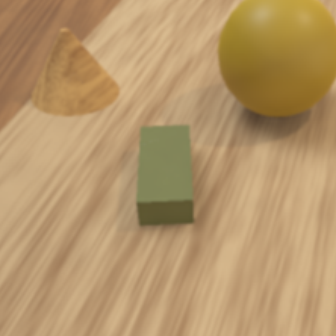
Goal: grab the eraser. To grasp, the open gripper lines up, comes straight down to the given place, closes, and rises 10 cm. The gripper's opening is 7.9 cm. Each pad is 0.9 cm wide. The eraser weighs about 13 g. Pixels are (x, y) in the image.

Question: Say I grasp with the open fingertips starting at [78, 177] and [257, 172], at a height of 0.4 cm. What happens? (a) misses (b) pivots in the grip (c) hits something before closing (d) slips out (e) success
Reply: e
